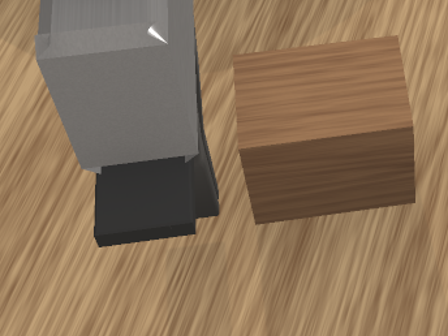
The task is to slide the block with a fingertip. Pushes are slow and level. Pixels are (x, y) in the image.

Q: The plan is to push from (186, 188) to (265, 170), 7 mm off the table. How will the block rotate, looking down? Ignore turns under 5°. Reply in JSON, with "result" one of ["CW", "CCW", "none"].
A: {"result": "none"}
